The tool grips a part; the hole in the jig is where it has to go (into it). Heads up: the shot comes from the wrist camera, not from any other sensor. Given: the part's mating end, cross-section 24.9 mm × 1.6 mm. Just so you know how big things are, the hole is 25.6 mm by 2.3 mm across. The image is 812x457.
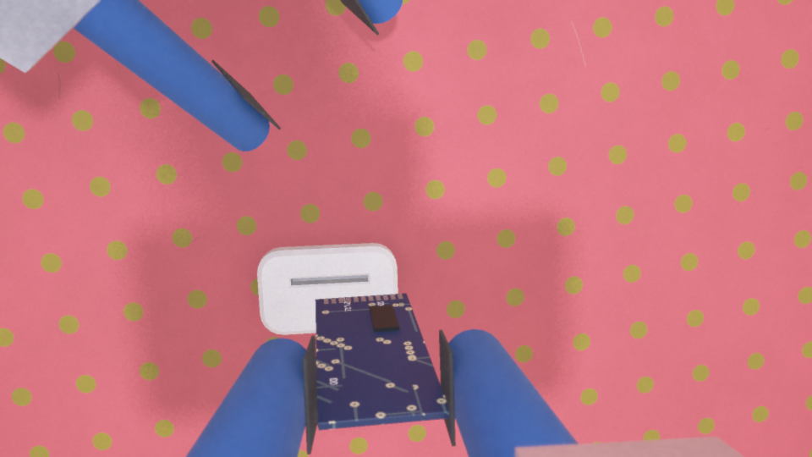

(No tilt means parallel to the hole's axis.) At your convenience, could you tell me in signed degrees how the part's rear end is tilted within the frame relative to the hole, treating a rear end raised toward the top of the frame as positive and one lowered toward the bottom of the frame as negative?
-6°

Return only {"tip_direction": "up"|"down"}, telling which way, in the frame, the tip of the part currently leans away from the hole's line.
{"tip_direction": "up"}

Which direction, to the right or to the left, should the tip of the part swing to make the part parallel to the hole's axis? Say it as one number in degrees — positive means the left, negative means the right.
-3

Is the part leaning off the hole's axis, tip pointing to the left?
yes

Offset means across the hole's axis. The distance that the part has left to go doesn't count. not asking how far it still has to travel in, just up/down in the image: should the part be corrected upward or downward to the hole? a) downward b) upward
a

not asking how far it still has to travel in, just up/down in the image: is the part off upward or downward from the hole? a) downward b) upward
b
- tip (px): (361, 298)
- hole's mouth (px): (329, 280)
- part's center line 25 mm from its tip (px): (368, 338)
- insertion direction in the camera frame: [-0.09, -0.17, 0.98]
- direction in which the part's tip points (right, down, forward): [-0.14, -0.28, 0.95]

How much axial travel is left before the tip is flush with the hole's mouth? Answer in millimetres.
Unclear from nearly end-on: roughly 25 to 48 mm. A side view would settle it.
